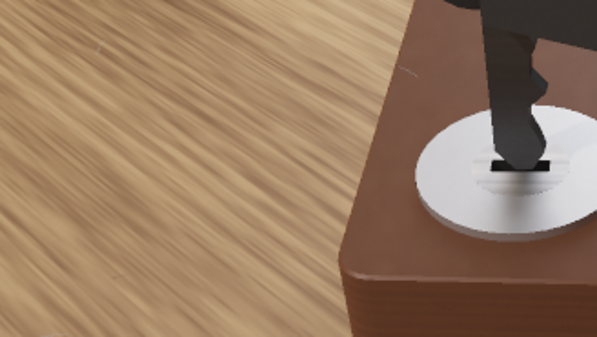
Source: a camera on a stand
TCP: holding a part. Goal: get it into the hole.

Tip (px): [525, 164]
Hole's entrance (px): [520, 166]
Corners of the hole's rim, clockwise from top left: [492, 159], [550, 160], [549, 172], [489, 171]
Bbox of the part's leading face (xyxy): [515, 158, 534, 169]
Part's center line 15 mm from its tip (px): [517, 74]
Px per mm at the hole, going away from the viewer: 4.3
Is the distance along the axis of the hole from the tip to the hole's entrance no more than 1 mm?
Yes
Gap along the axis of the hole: 0.1 mm
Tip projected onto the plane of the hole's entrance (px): [525, 164]
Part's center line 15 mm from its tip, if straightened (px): [517, 74]
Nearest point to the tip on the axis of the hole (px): [520, 165]
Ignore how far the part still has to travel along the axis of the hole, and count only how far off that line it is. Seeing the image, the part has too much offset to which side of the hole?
The right
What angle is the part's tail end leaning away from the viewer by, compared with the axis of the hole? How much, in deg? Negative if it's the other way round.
0
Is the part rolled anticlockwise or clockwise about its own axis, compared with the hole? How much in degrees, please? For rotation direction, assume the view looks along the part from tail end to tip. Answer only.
Clockwise, 3°
